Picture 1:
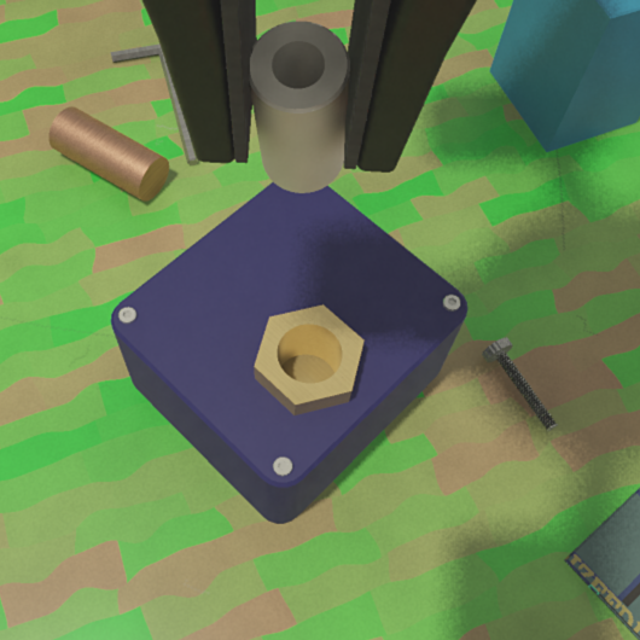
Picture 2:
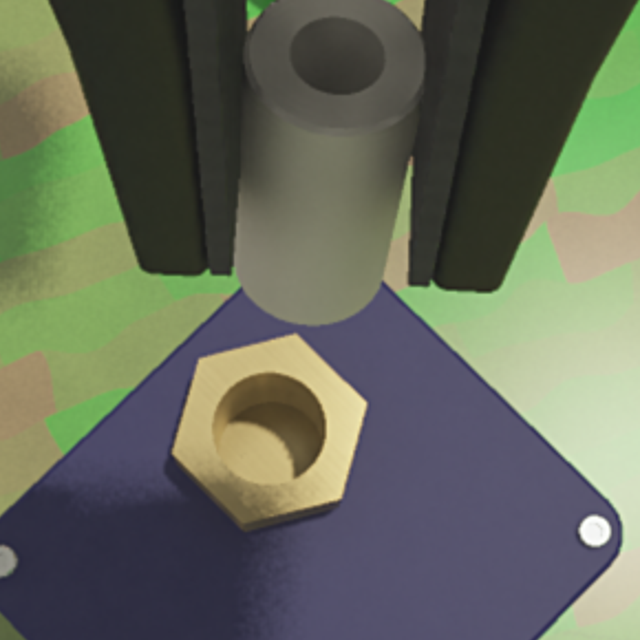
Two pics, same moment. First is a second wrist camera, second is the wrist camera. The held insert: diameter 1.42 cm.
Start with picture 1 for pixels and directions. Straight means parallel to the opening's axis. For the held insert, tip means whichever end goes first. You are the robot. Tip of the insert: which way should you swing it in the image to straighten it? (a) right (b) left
b
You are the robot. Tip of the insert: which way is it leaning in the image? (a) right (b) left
a
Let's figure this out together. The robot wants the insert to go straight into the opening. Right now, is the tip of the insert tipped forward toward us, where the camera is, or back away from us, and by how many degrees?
Back away from us, 14 degrees.
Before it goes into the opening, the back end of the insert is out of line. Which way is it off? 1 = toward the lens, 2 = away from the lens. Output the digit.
1
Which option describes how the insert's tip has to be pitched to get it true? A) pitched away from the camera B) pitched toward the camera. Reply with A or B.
B
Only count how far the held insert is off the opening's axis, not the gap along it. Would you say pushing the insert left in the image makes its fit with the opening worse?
Yes
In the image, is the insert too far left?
Yes
